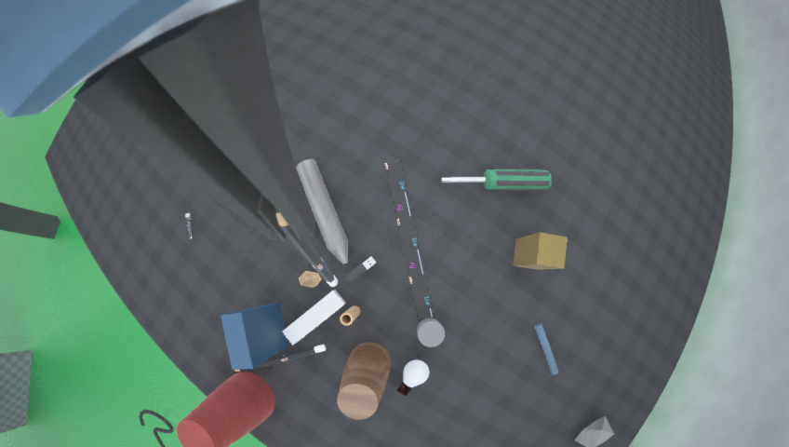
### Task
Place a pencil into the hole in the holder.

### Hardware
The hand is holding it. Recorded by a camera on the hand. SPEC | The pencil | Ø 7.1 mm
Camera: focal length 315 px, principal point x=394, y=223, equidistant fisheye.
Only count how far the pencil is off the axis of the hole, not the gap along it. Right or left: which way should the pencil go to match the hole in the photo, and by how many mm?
Right, 3 mm

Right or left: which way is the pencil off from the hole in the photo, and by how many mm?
Left, 3 mm

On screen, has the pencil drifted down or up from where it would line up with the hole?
Up

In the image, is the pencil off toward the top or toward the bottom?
Top

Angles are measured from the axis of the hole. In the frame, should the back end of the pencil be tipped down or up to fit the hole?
down

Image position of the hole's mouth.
x=346, y=319

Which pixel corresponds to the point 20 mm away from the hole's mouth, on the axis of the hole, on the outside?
x=342, y=322

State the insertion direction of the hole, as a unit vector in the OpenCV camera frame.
[0.01, 0.15, 0.99]

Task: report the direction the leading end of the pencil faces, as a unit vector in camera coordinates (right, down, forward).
[0.01, 0.41, 0.91]

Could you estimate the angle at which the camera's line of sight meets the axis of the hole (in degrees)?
12.7°

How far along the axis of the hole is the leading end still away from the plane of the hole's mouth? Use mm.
Unclear from nearly end-on: probably 38 to 67 mm. A side view would help.

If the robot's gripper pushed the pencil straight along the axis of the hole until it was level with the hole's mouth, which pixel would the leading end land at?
x=343, y=280

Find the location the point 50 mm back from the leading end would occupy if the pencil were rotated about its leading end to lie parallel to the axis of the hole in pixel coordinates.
x=315, y=285
